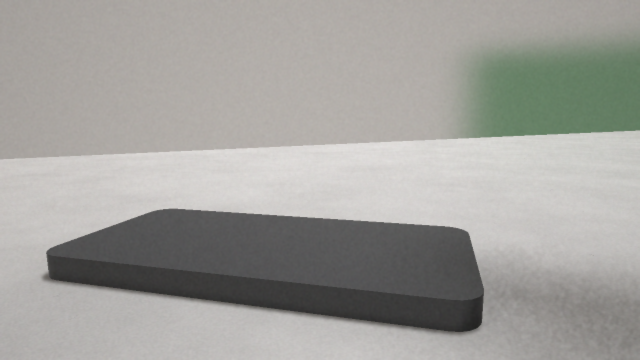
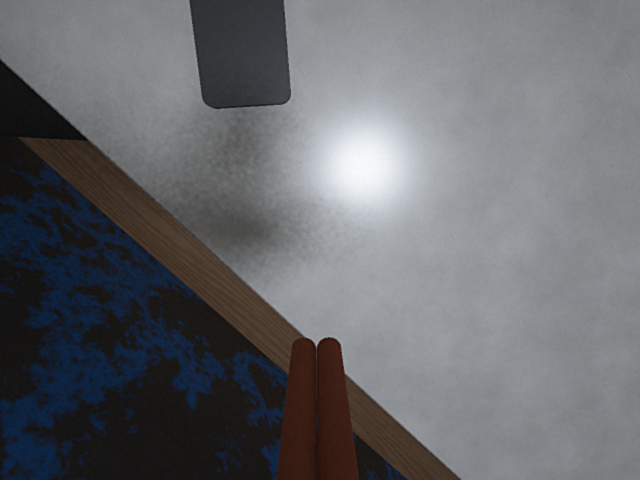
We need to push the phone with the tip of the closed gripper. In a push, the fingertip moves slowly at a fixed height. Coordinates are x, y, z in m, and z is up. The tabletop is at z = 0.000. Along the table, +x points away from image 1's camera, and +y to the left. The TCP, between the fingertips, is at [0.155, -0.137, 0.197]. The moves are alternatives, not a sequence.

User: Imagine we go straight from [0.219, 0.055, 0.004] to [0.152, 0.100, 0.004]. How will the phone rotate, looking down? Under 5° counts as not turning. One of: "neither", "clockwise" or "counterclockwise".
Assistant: counterclockwise

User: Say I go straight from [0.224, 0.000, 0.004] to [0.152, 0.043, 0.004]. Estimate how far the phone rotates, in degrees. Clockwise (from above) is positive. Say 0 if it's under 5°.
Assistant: 0

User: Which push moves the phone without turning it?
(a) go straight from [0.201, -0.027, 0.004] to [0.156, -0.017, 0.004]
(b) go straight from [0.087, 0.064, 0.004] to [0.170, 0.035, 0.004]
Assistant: (b)

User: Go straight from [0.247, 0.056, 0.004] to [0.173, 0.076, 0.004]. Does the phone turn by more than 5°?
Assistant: Yes

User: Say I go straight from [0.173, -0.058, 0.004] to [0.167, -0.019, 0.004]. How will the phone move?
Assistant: It slides along with almost no turn.

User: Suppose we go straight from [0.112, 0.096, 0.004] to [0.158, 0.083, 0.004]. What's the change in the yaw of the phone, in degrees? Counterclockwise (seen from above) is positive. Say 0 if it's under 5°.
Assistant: -18
